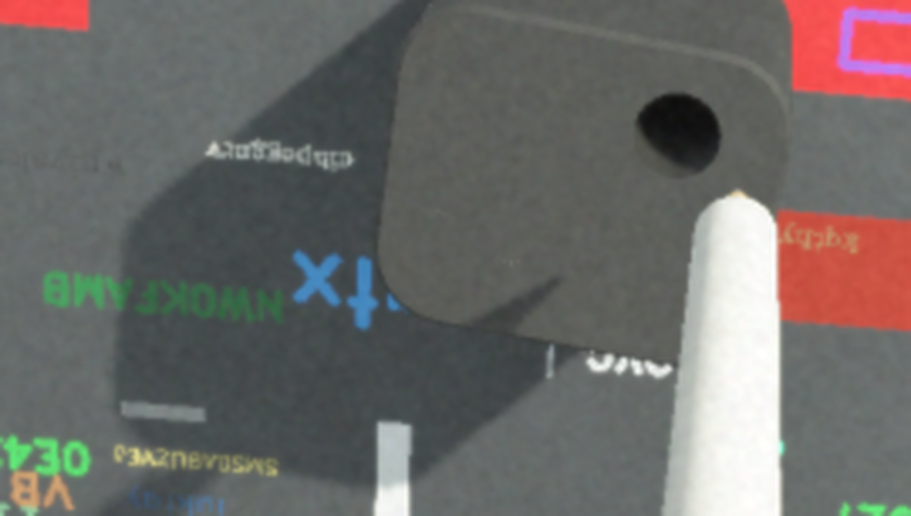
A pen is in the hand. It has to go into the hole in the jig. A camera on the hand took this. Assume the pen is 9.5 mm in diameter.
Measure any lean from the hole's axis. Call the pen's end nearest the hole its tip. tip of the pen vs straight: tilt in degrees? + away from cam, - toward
+2°
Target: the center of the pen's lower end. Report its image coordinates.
(737, 192)
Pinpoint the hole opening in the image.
(677, 135)
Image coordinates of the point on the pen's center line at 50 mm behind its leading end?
(730, 324)
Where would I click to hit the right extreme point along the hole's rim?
(721, 141)
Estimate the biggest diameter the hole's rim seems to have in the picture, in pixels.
89 px
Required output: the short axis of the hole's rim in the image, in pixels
85 px
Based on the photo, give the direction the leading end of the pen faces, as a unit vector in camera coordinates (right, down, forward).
[0.00, -0.38, 0.93]
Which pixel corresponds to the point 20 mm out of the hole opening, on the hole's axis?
(669, 179)
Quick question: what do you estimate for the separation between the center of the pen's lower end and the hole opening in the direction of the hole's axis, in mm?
25.5 mm
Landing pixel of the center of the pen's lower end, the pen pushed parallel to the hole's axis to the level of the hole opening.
(741, 136)
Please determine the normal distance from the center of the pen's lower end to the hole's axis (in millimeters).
8.6 mm
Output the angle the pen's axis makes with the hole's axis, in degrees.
2°
